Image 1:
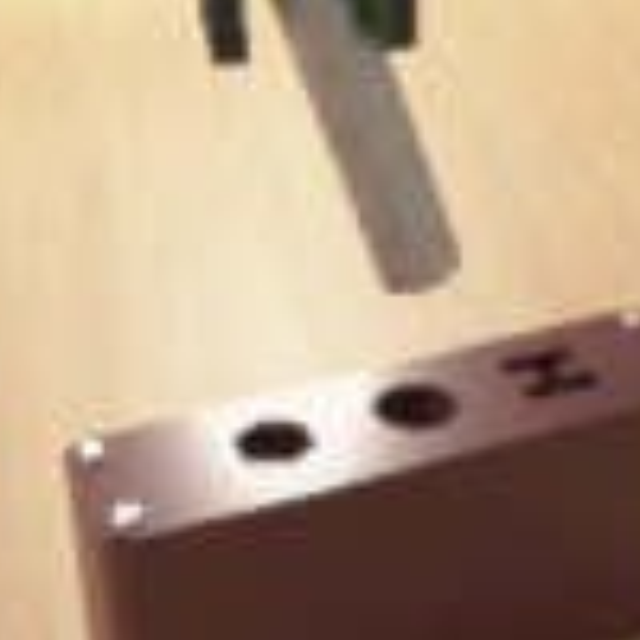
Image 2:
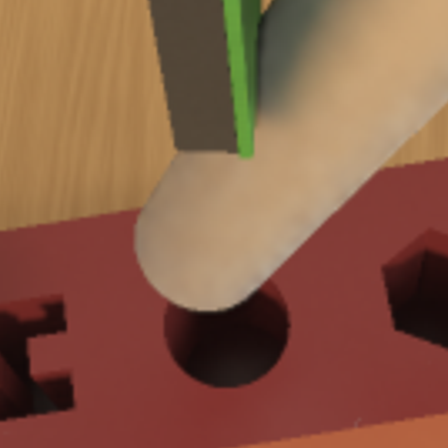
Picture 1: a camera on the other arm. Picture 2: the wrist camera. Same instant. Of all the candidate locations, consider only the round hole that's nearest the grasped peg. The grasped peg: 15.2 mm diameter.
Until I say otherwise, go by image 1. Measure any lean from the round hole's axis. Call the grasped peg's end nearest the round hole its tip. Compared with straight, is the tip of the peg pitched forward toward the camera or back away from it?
The tip is pitched back away from the camera.
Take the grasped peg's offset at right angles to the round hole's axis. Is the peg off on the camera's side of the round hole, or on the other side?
the camera's side
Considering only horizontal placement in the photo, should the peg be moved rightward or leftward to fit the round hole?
It should be moved leftward.
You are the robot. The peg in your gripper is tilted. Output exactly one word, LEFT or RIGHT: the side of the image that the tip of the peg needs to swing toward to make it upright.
LEFT
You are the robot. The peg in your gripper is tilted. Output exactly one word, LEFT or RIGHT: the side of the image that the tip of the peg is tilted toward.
RIGHT
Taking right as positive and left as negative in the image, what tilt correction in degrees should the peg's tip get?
-17°
